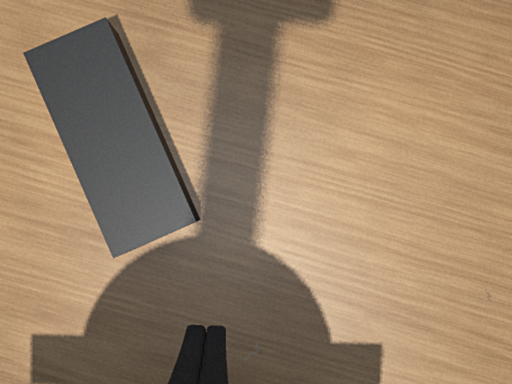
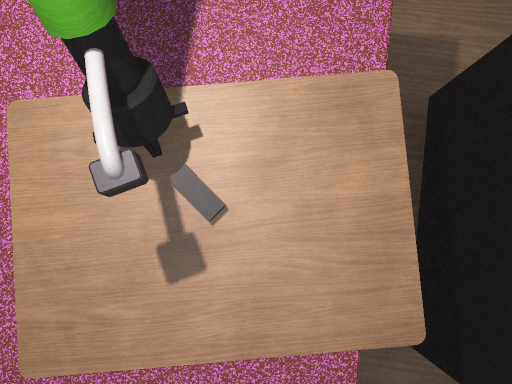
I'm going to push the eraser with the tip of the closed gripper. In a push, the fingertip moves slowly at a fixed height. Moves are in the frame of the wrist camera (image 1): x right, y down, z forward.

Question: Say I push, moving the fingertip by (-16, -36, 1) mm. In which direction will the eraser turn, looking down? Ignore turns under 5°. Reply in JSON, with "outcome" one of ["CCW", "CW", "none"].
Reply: {"outcome": "none"}
